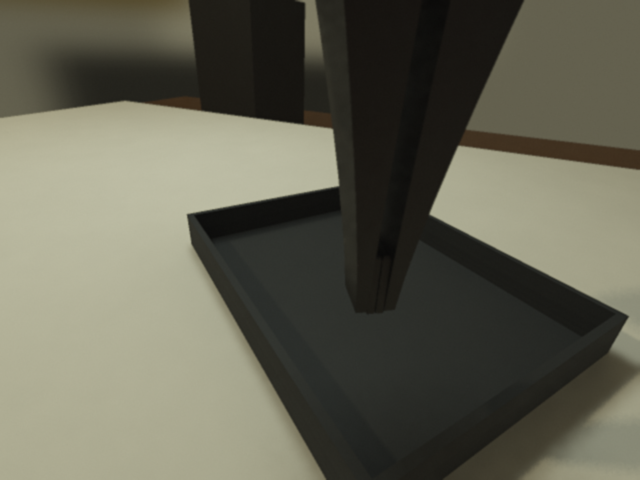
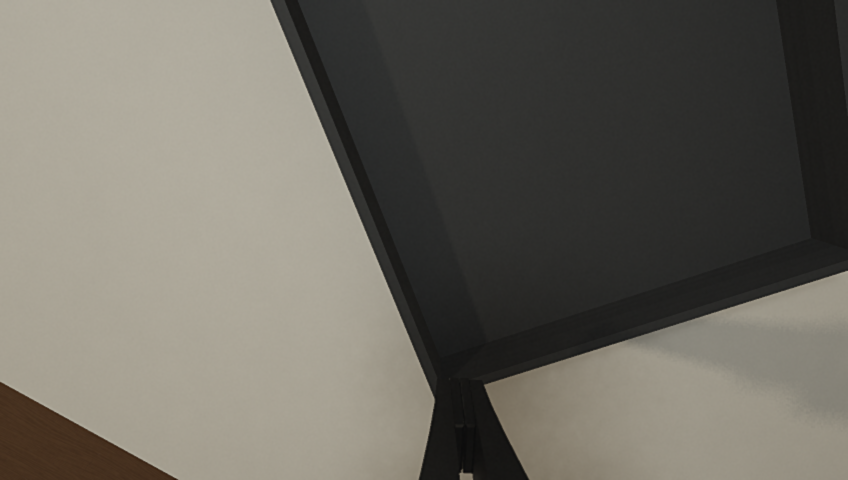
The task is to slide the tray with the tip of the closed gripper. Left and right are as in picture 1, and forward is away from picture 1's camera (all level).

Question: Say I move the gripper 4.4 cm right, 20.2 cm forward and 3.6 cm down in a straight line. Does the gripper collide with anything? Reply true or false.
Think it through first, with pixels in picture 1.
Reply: Path of the gripper's tip: [368, 300] to [388, 184]
Height above the table: 7.0 cm to 3.4 cm
Nothing is in the way.
Answer: false
